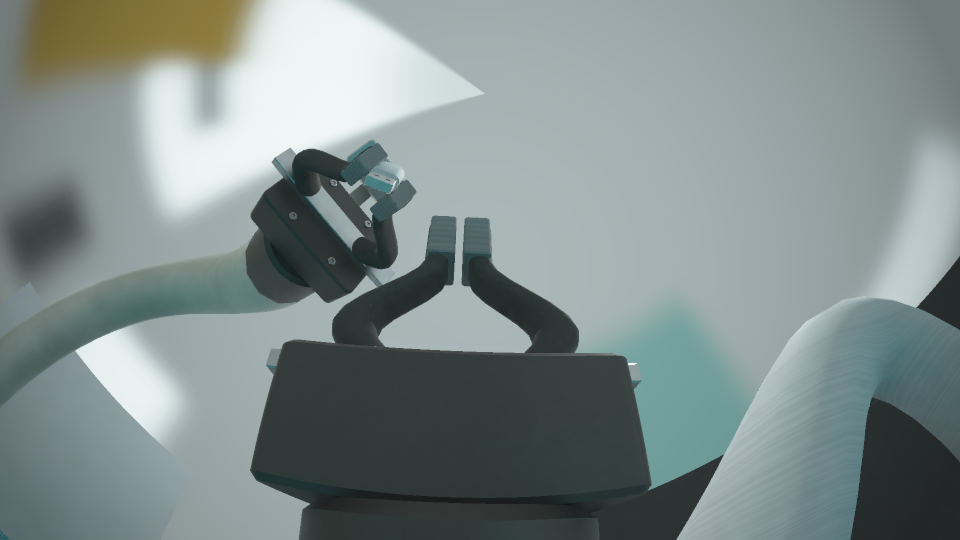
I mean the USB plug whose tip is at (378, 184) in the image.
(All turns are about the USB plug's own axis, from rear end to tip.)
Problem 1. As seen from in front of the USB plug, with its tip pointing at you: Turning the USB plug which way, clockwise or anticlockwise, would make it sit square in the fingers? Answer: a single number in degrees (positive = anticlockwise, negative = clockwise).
-30
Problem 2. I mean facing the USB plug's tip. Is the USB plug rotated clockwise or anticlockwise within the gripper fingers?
Anticlockwise
